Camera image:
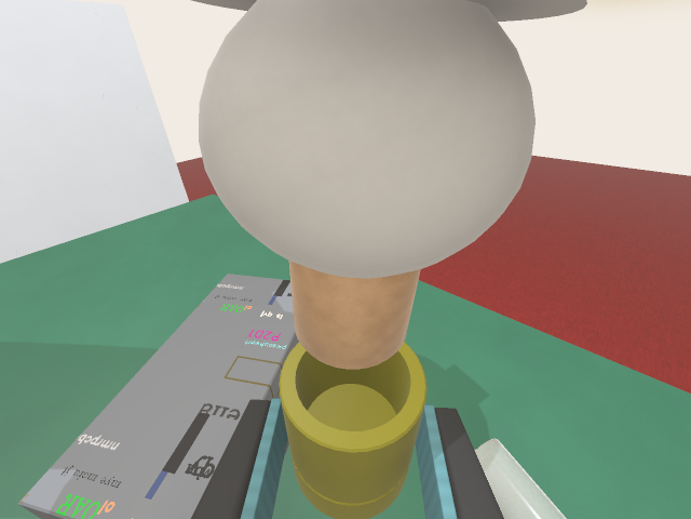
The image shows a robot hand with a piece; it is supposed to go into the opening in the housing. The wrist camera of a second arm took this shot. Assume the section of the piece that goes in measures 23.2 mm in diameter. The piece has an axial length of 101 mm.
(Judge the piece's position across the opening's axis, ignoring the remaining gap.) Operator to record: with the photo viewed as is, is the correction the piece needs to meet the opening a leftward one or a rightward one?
Rightward

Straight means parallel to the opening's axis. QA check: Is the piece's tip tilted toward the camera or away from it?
The tip is tilted 1.7° away from the camera.

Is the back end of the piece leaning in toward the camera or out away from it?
toward

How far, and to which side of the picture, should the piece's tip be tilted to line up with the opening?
2.0° to the right

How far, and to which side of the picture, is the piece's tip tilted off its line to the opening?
2.0° to the left

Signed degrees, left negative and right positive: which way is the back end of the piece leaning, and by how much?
+2.0°

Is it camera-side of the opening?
No.

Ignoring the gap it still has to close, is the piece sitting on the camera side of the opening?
No
